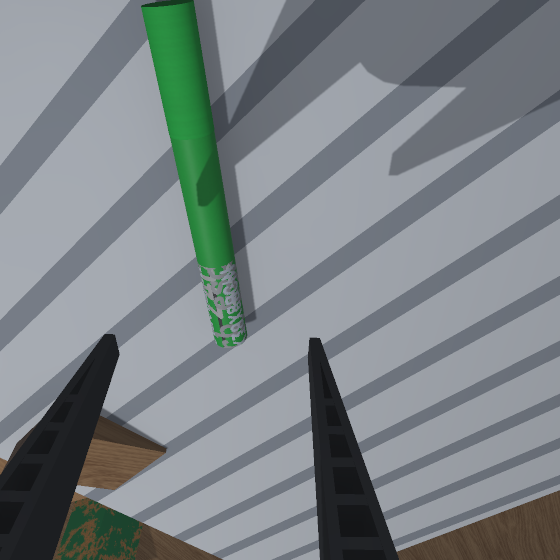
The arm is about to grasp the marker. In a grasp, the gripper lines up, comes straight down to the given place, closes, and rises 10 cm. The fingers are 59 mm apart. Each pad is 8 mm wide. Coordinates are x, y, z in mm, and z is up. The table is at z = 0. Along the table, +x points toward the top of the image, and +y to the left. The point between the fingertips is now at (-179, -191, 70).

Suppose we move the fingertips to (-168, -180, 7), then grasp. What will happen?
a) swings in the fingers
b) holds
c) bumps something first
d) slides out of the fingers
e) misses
b
